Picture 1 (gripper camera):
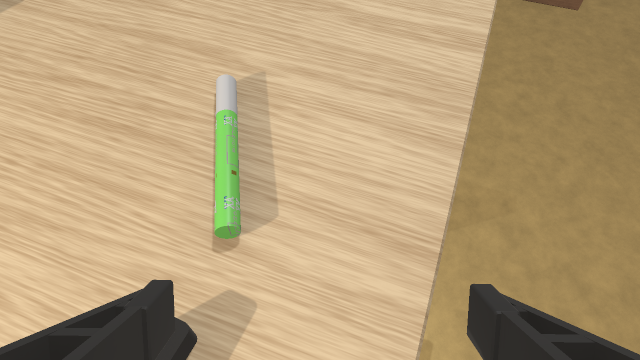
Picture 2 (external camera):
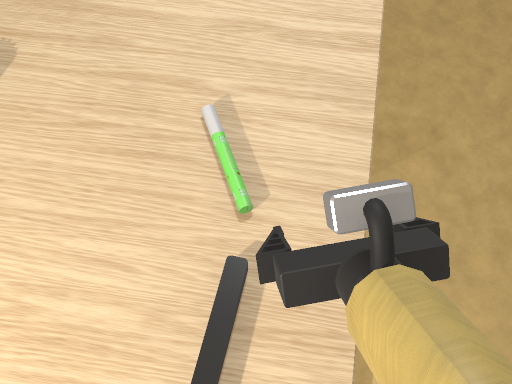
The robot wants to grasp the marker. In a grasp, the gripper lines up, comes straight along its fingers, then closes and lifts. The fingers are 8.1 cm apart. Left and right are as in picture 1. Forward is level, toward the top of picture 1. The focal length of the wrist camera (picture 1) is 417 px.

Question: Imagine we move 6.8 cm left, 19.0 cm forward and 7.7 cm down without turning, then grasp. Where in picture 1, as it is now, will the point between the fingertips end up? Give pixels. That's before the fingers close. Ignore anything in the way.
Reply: (222, 76)

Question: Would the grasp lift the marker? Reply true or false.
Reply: false

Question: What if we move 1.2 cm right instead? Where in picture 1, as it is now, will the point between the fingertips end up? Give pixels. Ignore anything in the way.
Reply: (364, 307)

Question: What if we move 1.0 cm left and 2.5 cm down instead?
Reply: (290, 334)

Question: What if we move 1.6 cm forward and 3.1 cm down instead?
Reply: (320, 294)

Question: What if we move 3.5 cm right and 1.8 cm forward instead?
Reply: (435, 249)
